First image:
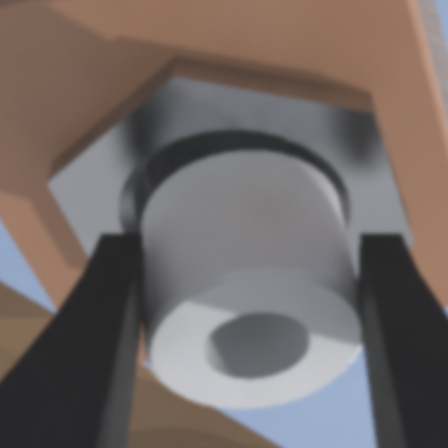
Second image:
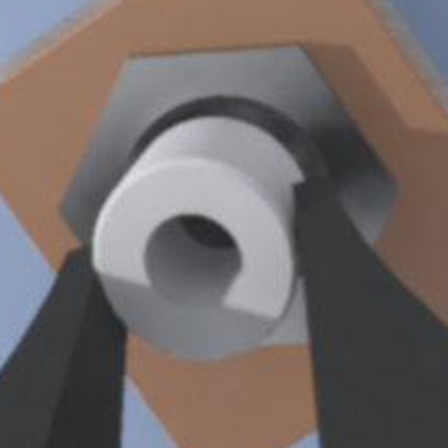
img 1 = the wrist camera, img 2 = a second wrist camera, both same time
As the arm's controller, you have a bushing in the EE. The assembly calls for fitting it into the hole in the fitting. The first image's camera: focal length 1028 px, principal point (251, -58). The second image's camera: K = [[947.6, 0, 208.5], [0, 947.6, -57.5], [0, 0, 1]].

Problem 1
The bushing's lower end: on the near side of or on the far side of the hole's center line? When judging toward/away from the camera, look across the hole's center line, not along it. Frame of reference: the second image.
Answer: far side
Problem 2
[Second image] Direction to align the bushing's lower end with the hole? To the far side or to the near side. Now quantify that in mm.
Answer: 1 mm to the near side
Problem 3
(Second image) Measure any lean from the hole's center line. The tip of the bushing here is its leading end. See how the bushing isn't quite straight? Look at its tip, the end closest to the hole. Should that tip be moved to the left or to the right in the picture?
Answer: Left
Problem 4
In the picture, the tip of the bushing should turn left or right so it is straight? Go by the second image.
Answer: left
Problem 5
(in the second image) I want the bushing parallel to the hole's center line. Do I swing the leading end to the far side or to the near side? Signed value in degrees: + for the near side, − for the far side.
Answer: -3
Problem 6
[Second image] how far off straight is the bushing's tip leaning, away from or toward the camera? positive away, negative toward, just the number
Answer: -3°
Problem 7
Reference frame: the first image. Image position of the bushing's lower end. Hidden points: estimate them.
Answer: (241, 222)
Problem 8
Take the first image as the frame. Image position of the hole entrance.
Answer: (234, 214)
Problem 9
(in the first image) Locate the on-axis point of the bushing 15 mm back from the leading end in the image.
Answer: (252, 309)
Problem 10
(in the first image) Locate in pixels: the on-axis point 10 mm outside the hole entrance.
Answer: (233, 269)
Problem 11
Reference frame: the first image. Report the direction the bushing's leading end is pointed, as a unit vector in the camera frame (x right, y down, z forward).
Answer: [-0.10, -0.55, 0.83]
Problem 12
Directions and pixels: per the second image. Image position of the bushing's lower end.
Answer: (218, 206)
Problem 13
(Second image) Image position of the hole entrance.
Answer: (225, 200)
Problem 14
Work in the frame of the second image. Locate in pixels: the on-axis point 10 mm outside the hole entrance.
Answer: (221, 223)
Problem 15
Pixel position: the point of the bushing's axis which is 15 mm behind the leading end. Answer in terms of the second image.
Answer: (200, 245)
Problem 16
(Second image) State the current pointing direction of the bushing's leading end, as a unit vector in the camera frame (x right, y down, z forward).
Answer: [0.18, -0.10, 0.98]
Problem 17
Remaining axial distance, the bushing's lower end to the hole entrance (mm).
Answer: 2 mm
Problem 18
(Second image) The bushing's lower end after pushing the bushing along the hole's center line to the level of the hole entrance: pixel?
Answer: (219, 203)
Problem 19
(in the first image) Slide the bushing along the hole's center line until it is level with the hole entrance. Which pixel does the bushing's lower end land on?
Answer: (242, 214)
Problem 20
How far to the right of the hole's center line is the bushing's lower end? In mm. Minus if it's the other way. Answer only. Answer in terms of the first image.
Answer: 1
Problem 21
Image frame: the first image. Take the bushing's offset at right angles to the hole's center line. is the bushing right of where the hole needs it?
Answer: yes
